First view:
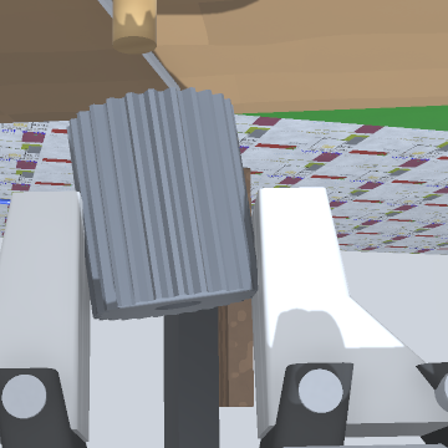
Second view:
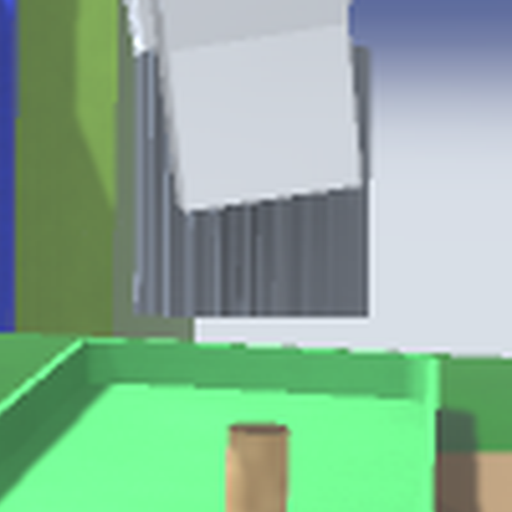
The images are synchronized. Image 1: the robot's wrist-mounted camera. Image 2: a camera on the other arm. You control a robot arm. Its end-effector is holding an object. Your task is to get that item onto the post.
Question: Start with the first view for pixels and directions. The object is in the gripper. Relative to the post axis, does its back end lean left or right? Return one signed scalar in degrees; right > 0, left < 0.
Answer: 8

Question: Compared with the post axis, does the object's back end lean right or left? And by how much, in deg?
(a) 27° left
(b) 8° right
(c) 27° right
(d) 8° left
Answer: b
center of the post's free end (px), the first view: (134, 45)
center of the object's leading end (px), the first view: (150, 119)
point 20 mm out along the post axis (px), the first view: (134, 200)
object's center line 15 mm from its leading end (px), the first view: (167, 237)
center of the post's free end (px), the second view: (258, 428)
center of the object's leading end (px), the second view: (249, 315)
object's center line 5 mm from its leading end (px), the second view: (250, 260)
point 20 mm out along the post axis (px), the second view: (266, 207)
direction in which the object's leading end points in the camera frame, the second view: [0.00, 1.00, 0.04]
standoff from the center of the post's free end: 10.0 mm
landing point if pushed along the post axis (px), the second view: (245, 423)
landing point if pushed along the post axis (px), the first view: (150, 42)

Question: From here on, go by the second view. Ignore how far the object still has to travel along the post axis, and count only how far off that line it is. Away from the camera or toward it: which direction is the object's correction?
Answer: Toward the camera.

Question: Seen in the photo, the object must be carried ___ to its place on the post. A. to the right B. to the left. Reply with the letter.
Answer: A

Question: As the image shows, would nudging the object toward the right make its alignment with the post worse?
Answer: No

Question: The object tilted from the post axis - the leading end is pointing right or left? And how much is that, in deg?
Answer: 1° right
